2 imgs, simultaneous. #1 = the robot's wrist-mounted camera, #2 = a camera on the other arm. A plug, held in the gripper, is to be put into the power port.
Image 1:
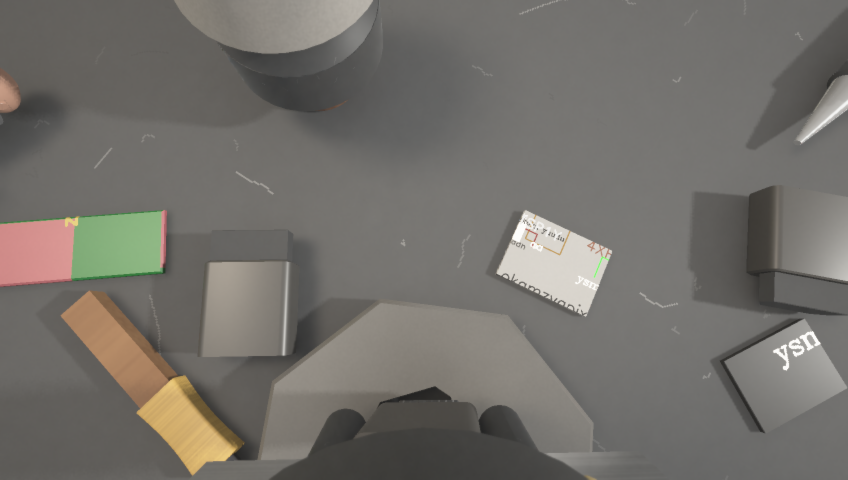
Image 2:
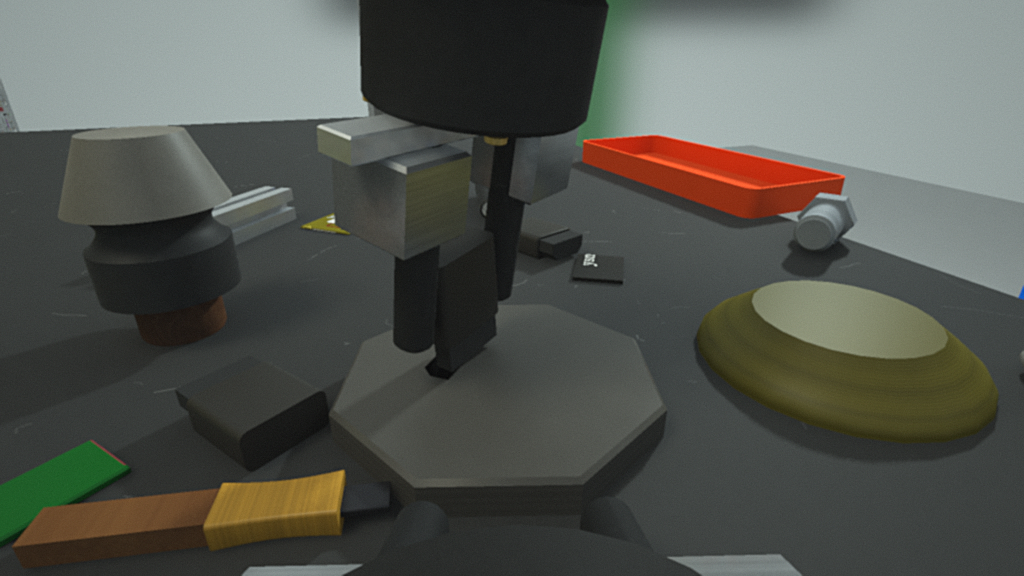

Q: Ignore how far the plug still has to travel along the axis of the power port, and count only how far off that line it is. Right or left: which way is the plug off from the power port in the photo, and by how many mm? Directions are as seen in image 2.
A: Right, 4.2 mm
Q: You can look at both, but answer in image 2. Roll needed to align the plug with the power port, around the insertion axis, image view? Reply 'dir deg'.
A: ccw 14
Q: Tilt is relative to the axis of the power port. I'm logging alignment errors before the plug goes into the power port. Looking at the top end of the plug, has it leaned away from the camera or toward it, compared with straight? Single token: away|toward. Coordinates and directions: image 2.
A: toward
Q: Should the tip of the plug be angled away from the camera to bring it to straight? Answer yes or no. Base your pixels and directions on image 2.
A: no
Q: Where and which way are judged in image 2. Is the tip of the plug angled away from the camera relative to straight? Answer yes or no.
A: yes
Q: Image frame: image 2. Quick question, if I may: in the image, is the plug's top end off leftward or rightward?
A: It is off 3° leftward.
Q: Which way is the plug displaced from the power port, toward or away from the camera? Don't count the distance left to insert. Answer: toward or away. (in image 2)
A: away
